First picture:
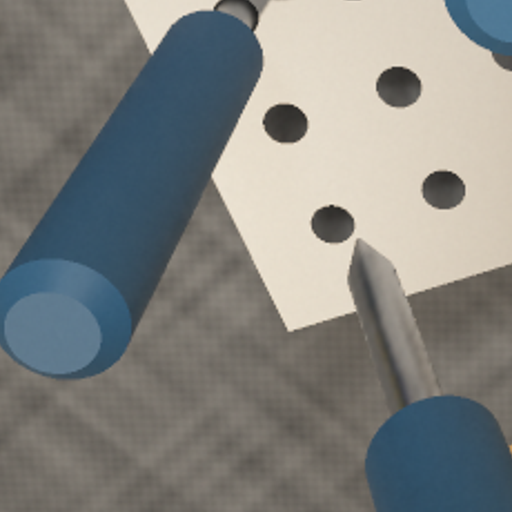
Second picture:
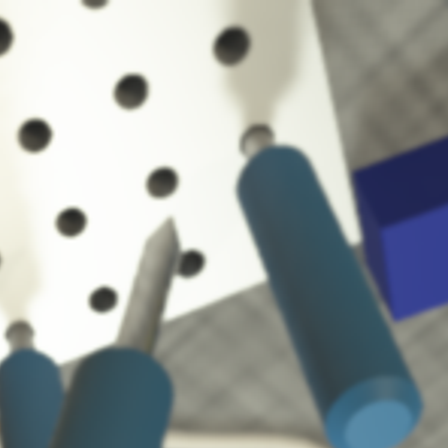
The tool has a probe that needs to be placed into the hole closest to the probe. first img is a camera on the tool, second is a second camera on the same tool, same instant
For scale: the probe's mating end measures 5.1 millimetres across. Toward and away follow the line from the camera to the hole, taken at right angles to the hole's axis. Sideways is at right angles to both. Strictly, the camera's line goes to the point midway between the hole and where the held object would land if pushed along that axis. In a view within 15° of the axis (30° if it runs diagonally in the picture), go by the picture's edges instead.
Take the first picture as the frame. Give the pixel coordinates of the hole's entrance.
(398, 87)
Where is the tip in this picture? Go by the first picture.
(359, 241)
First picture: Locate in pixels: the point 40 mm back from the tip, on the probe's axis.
(440, 470)
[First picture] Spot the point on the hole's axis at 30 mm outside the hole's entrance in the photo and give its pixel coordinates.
(367, 198)
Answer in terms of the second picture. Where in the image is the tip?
(171, 216)
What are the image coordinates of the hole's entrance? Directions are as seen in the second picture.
(131, 91)
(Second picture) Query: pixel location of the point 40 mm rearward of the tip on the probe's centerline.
(119, 402)
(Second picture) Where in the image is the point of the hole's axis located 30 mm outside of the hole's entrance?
(162, 193)
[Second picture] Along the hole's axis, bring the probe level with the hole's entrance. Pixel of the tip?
(130, 85)
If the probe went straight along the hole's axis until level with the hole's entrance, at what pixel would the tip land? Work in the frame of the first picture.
(400, 93)
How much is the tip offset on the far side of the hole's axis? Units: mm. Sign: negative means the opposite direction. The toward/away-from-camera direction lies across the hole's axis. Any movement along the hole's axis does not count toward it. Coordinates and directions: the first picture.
1
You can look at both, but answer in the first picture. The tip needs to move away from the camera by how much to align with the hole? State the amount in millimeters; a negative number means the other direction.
-1
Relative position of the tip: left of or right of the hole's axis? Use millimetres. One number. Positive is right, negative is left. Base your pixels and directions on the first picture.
0
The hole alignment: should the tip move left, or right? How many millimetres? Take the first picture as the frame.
0 mm
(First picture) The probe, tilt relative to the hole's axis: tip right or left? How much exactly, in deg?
left, 17°
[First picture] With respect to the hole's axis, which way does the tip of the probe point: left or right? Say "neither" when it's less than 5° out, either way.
left
